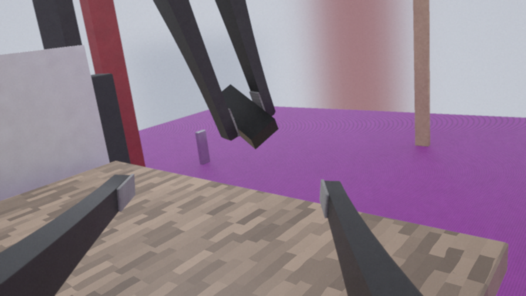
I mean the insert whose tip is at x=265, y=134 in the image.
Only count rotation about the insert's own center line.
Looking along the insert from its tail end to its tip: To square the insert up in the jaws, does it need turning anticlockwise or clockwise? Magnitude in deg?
anticlockwise, 16°
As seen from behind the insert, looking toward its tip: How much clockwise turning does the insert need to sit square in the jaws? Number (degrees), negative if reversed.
-16
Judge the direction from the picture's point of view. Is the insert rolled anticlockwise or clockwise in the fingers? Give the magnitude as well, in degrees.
anticlockwise, 16°
